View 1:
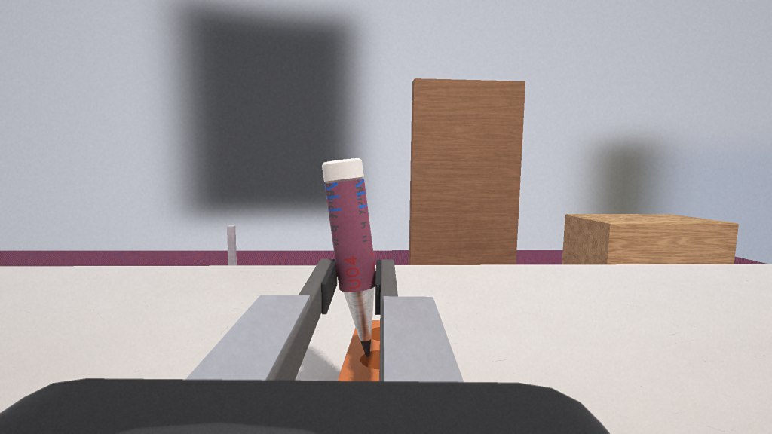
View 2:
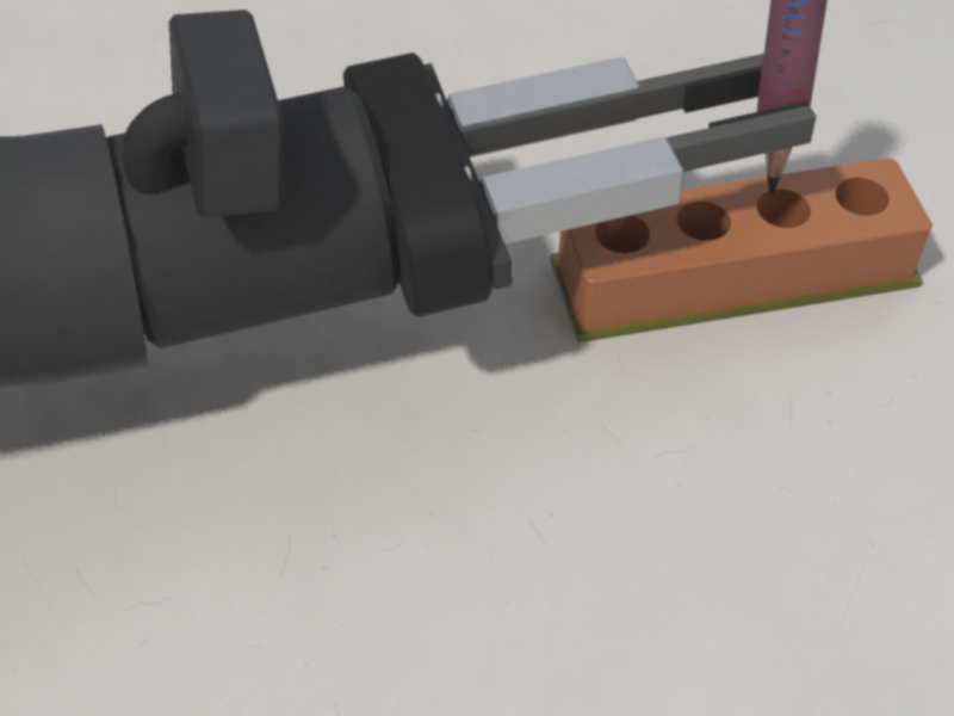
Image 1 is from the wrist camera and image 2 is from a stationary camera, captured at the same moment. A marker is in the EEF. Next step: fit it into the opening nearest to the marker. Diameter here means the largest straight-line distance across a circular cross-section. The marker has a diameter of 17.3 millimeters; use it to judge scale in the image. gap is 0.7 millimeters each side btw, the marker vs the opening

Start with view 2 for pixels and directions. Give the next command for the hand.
Swing the marker's top 4° to the right and 6° toward the viewer, pivoting on its bottom. Shift the marker 5.3 mm to the right and 3.4 mm toward the viewer. Then slide it straight in.

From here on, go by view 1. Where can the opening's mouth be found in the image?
(380, 359)

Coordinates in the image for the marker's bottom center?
(367, 356)

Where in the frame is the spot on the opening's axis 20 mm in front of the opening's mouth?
(380, 318)

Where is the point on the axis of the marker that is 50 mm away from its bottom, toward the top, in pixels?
(353, 250)

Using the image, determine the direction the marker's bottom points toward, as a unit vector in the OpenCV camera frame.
[0.12, 0.99, 0.12]

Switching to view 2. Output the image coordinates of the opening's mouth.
(783, 208)

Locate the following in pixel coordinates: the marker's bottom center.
(771, 192)

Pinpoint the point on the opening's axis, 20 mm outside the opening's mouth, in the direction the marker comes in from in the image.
(794, 166)

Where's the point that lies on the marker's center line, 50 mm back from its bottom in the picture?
(788, 69)

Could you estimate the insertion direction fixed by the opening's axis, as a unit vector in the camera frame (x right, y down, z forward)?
[-0.01, 0.62, 0.78]

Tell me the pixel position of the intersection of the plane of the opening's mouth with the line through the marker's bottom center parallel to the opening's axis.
(770, 198)

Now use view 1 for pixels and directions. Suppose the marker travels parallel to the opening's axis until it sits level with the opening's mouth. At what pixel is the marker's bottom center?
(367, 361)
